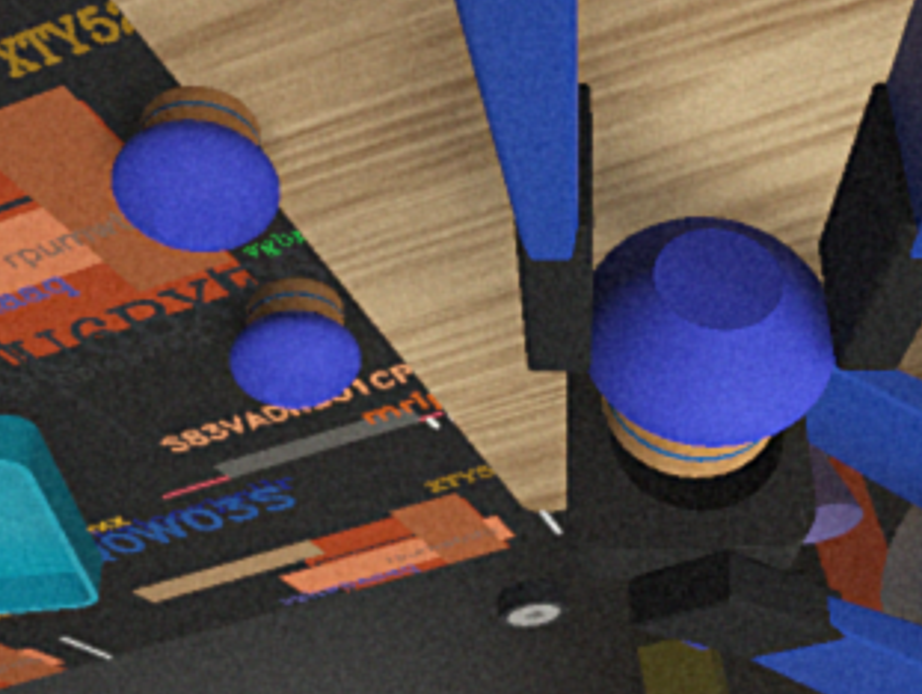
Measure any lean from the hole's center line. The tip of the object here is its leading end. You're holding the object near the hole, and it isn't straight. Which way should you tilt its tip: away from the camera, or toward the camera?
away
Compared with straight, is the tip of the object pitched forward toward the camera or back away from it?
The tip is pitched forward toward the camera.
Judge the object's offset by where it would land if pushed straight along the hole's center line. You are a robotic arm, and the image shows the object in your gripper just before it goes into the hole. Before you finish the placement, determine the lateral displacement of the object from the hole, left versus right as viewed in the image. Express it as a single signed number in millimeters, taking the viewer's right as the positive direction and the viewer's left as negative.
-2.0 mm
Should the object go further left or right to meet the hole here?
right
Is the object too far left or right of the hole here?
left
